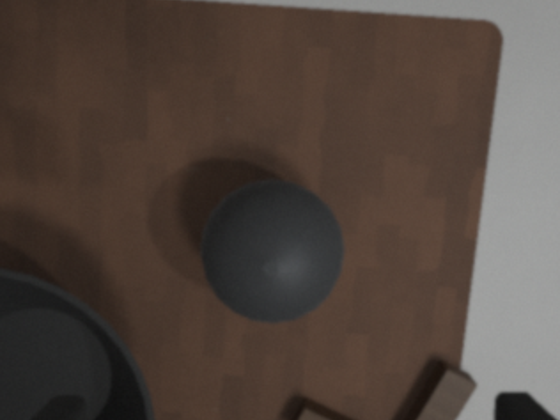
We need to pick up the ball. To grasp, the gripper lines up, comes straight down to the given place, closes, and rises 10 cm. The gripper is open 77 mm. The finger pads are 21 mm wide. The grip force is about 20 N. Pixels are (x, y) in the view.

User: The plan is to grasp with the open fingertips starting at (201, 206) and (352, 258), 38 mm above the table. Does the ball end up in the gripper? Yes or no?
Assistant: Yes
